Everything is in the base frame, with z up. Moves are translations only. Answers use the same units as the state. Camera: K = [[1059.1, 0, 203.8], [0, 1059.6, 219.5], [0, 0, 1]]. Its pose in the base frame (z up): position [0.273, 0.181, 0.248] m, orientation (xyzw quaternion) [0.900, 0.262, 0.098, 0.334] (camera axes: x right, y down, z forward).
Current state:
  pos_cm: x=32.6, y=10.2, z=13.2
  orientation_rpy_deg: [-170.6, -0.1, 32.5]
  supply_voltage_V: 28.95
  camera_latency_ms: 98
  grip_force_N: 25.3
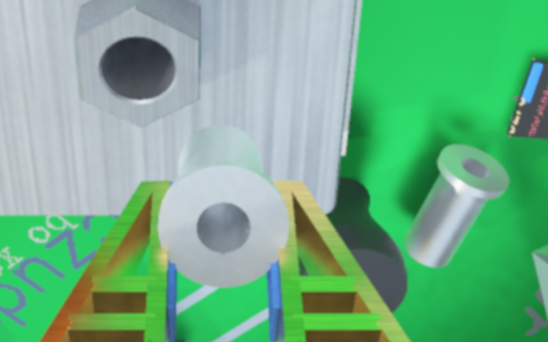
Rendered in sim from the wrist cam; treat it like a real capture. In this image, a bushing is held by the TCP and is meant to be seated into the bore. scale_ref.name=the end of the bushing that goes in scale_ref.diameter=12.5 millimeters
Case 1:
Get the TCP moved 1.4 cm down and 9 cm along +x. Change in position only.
x=9.0, y=0.0, z=-1.4
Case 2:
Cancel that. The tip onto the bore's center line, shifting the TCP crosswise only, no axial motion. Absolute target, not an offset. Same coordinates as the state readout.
x=31.5, y=9.3, z=13.2
